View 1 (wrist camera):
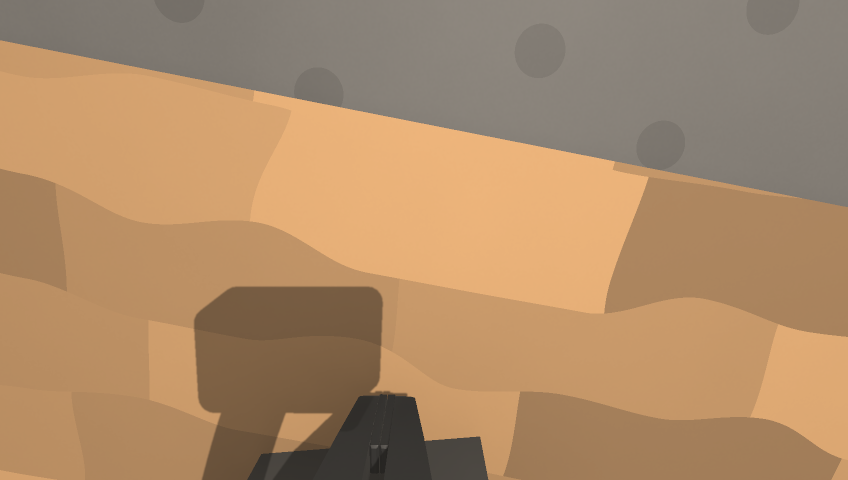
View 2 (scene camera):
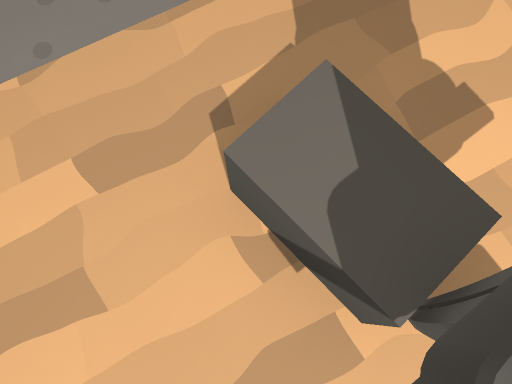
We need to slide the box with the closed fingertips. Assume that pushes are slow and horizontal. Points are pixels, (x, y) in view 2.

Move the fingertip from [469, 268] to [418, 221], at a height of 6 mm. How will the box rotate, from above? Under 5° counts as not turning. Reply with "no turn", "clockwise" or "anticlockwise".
anticlockwise
